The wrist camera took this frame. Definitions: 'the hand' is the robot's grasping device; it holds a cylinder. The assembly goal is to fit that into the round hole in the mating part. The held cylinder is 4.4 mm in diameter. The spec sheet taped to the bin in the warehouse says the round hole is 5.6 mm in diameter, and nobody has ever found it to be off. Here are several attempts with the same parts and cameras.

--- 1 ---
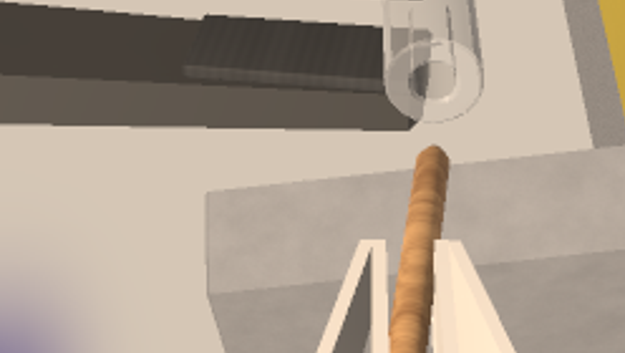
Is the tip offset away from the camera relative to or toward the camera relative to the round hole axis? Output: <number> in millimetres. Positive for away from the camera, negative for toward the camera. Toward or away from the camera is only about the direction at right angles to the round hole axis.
10.4

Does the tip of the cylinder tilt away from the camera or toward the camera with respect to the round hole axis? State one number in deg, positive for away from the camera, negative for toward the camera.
4

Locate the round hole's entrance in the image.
(434, 83)

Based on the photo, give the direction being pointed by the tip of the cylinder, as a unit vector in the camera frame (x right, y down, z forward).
[0.13, -0.49, 0.86]

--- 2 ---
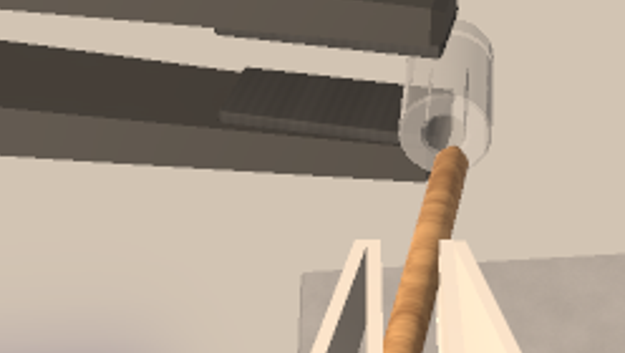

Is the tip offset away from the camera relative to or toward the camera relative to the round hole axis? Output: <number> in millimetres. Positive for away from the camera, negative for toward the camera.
-2.9

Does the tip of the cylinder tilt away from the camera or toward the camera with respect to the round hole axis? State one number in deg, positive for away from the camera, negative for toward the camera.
0

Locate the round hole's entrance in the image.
(445, 135)

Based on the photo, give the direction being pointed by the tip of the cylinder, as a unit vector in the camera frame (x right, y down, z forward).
[0.20, -0.49, 0.85]

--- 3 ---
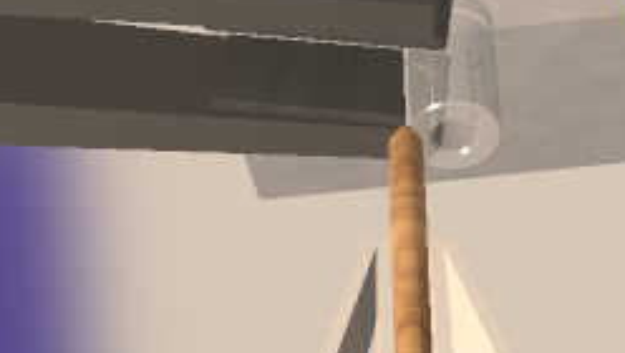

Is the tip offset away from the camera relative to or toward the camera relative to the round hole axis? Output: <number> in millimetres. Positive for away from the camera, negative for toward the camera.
-3.3

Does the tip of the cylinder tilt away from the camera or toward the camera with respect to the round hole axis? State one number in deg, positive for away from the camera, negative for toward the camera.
7

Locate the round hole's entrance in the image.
(454, 137)

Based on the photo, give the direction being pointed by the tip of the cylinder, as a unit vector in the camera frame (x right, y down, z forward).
[0.02, -0.59, 0.81]

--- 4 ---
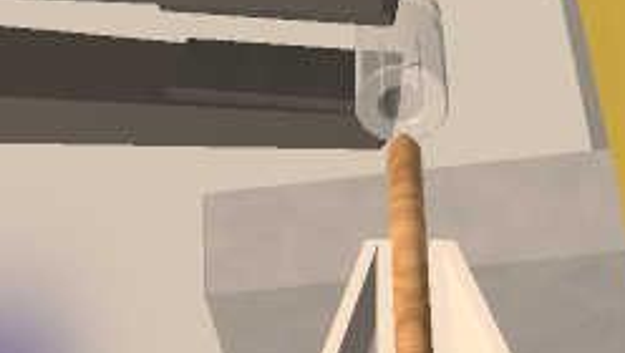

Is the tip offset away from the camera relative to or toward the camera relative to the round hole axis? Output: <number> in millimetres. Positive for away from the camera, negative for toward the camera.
0.0

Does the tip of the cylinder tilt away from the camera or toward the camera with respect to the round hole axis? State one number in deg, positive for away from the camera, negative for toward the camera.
0

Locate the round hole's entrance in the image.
(402, 105)

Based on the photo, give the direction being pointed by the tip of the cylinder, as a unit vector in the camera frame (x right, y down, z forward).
[0.01, -0.55, 0.83]

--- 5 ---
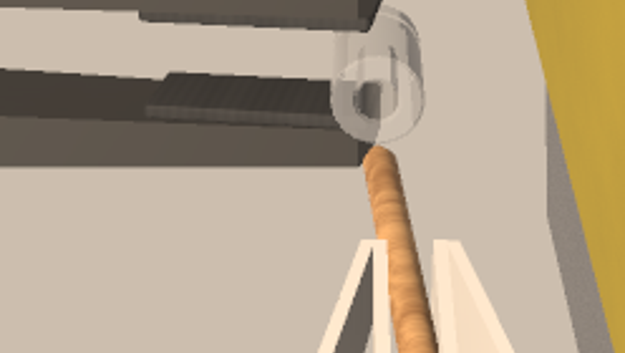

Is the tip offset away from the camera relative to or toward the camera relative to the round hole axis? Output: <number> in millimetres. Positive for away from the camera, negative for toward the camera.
3.9

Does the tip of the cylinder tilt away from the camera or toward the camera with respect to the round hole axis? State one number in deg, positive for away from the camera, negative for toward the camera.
-8

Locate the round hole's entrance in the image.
(377, 101)

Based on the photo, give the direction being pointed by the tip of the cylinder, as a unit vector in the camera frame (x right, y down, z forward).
[-0.08, -0.49, 0.87]

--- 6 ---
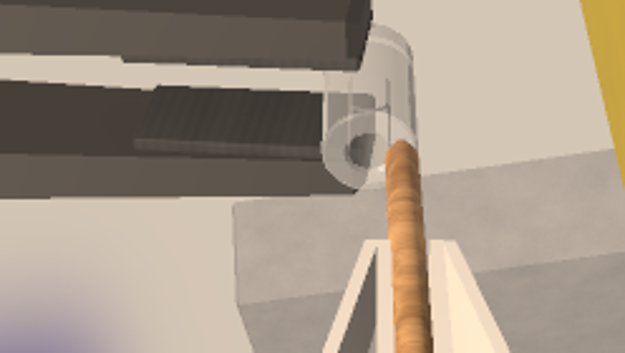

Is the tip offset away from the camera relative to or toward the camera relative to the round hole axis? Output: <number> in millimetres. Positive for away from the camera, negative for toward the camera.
-1.1

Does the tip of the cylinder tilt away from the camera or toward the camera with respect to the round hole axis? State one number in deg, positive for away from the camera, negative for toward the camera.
2

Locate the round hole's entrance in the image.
(369, 153)

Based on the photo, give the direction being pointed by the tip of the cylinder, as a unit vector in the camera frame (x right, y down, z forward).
[0.00, -0.52, 0.86]

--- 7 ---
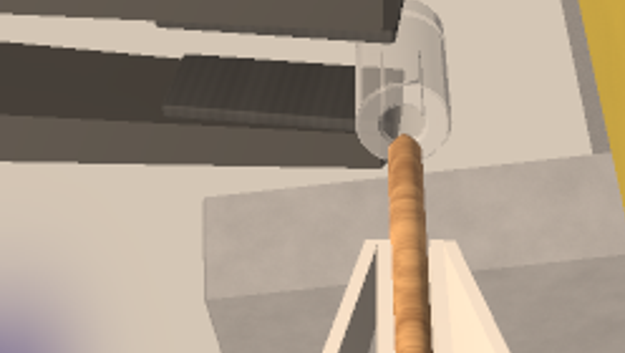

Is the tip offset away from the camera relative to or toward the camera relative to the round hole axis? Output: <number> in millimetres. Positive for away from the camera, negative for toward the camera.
0.5

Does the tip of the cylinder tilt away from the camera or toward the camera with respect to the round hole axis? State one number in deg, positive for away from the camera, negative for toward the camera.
0

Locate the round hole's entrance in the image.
(403, 125)

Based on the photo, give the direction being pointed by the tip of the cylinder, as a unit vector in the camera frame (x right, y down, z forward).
[0.01, -0.55, 0.84]

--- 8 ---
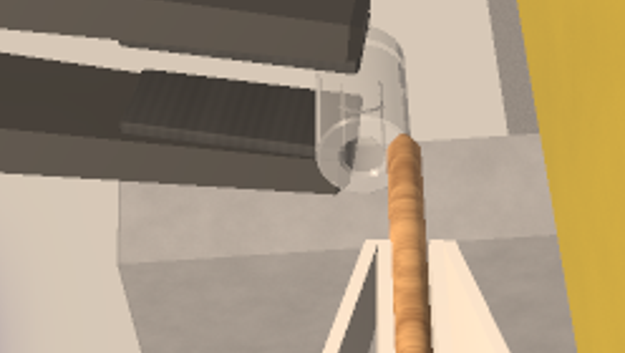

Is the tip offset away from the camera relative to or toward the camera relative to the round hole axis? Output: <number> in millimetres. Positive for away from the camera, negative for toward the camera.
-3.6

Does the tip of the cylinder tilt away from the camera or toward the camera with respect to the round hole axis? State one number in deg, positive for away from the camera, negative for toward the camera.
1

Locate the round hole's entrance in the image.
(364, 157)

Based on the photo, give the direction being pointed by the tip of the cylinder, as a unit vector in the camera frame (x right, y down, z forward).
[0.01, -0.55, 0.83]
